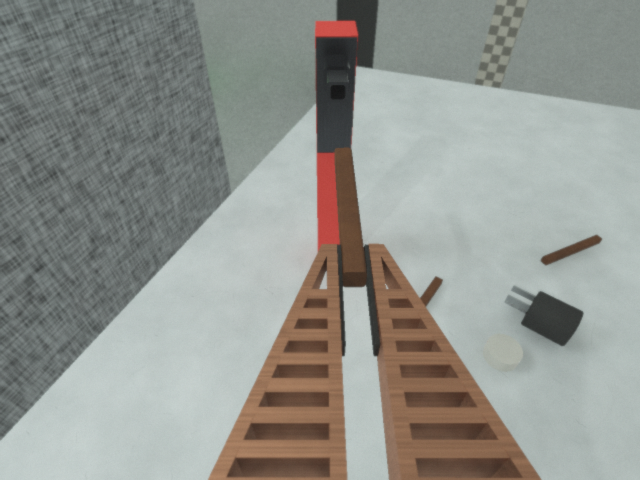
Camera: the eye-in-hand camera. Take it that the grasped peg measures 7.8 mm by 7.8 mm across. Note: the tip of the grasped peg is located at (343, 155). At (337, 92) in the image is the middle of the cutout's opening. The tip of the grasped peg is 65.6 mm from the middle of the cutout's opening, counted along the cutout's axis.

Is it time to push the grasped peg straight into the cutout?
Yes. It's lined up and straight, so slide it straight in.
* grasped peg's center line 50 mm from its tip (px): (350, 230)
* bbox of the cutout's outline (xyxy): [330, 84, 345, 99]
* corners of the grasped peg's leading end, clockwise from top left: (334, 147), (352, 147), (351, 162), (334, 162)
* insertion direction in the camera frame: [0.00, -0.70, 0.72]
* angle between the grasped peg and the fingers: 1 degree
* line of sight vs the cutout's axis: 24 degrees
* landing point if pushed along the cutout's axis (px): (338, 92)
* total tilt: 0 degrees
